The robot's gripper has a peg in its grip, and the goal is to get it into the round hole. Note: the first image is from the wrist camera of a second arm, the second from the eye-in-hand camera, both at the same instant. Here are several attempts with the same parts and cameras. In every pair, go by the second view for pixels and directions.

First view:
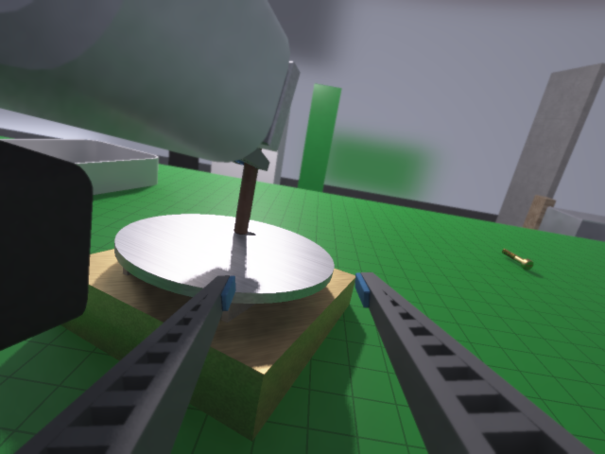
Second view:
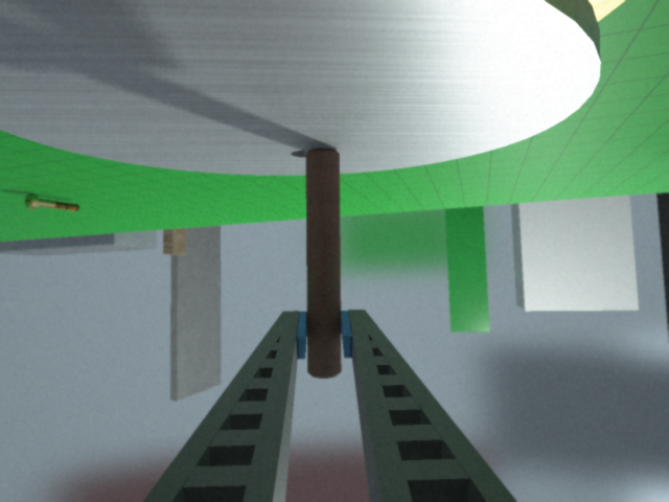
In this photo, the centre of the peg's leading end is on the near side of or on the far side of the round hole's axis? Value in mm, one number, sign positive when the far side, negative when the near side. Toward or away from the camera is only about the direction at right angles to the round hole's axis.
-3.9
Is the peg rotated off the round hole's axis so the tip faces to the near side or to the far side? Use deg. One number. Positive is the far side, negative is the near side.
+0.1
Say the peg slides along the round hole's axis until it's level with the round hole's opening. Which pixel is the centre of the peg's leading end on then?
[322, 150]
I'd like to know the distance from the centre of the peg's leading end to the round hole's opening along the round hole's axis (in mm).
0.2

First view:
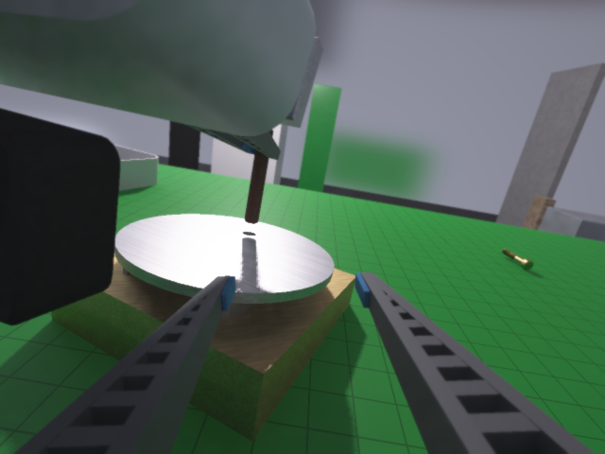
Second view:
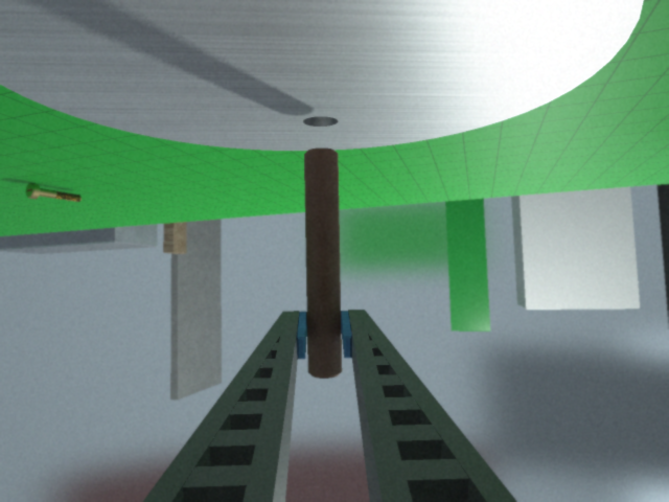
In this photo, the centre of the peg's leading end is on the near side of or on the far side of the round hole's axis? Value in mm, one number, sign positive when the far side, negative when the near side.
0.0
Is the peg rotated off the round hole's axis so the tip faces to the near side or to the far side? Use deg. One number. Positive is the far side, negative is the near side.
0.0
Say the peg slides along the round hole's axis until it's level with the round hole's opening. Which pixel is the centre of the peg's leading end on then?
[320, 121]
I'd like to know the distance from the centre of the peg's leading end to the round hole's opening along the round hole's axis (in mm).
7.4

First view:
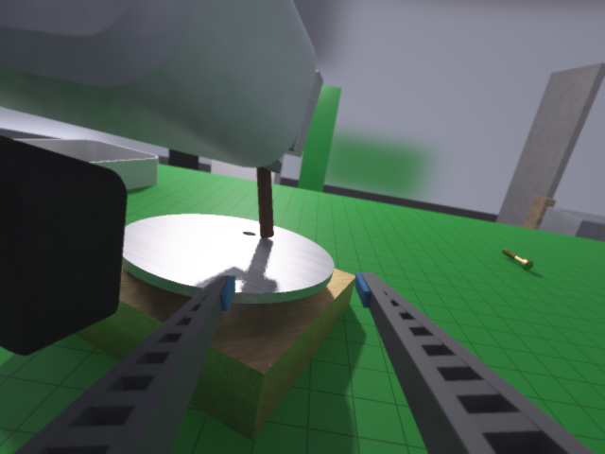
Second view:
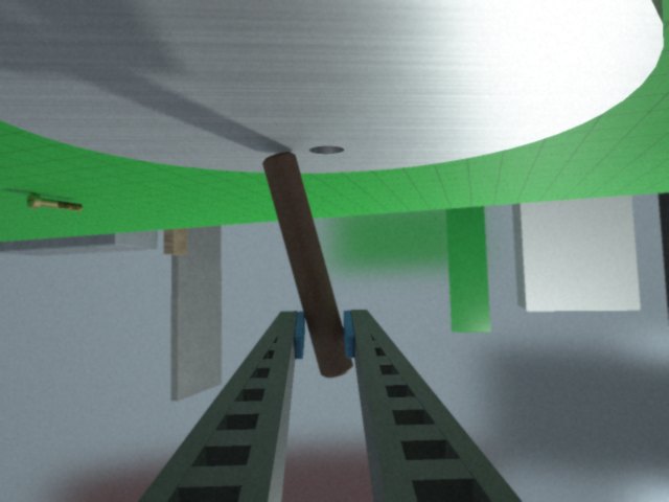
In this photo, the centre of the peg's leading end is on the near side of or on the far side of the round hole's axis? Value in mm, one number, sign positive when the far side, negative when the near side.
+1.0
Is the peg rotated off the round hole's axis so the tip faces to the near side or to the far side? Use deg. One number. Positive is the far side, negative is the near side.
-0.4
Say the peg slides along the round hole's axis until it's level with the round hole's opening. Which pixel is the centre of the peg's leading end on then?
[278, 151]
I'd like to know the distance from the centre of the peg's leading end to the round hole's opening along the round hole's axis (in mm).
1.3

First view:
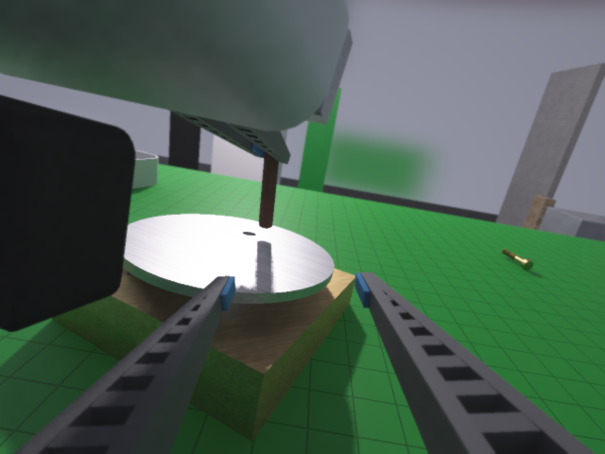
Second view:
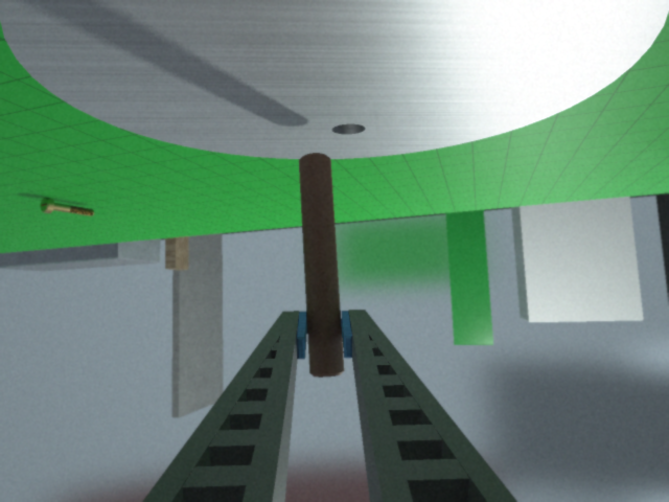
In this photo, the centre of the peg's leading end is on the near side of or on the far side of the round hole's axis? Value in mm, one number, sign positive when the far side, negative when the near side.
+1.6
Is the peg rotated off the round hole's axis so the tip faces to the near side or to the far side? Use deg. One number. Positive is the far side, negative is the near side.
+6.5
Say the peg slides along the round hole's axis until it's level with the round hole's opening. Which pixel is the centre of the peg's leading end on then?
[314, 132]
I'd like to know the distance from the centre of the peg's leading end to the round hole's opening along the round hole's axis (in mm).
6.8
